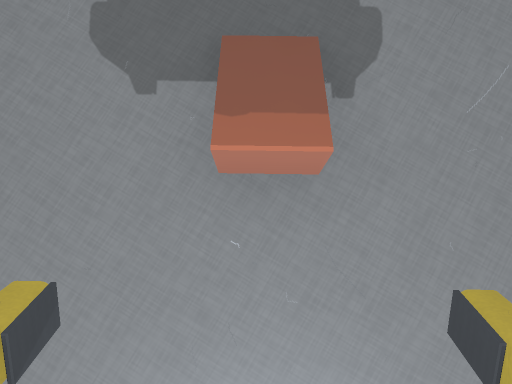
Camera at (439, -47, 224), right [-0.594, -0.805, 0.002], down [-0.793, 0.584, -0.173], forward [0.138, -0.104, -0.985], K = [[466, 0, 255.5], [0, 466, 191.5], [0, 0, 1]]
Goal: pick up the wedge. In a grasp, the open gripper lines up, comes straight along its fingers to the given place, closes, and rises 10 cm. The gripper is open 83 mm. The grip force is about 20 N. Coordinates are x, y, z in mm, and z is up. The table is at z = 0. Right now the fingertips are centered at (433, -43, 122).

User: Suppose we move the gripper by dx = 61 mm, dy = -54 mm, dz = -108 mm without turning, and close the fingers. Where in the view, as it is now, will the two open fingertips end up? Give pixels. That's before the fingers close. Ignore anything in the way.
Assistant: (182, 112) and (359, 115)

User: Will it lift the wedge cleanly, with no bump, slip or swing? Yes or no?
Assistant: Yes
